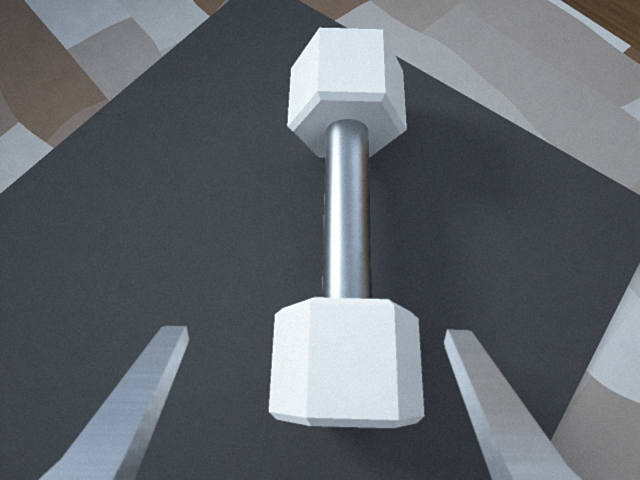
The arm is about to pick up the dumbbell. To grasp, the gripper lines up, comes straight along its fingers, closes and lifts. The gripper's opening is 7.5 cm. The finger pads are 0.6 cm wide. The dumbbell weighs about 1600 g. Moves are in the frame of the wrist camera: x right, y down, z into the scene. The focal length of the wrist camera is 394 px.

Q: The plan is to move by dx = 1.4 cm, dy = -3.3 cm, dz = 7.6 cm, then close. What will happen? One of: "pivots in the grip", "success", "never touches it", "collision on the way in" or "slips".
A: slips

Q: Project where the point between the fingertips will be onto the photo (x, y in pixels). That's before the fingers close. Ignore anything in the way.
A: [346, 229]
